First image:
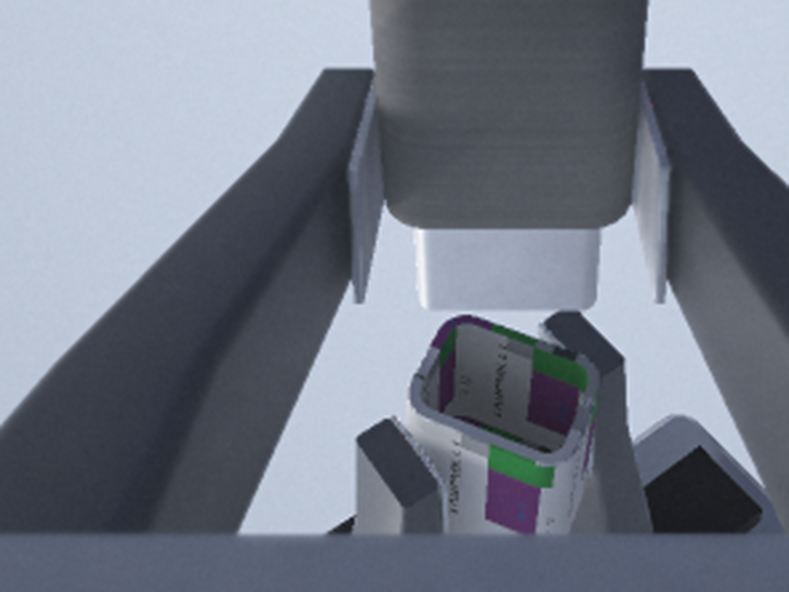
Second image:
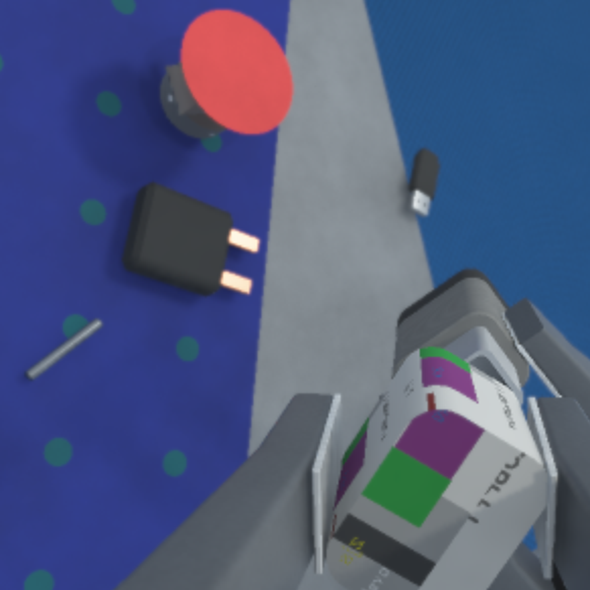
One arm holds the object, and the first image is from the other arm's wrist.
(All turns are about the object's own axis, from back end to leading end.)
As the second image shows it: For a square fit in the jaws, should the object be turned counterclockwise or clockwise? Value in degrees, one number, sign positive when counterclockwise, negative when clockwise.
+32

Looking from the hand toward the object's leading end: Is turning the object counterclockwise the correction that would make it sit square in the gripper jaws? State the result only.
Yes

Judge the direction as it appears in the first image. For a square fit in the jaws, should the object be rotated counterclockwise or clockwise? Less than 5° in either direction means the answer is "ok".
Clockwise
